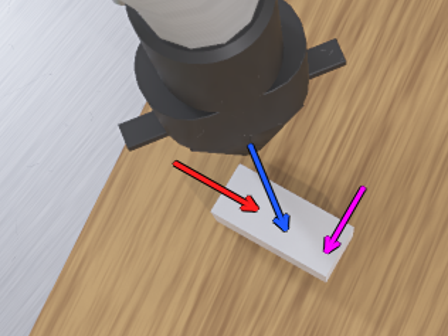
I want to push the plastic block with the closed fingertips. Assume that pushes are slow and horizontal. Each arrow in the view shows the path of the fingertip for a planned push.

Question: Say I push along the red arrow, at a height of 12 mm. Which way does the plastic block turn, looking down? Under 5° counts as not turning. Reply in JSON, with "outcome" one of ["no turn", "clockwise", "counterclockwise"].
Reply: {"outcome": "no turn"}
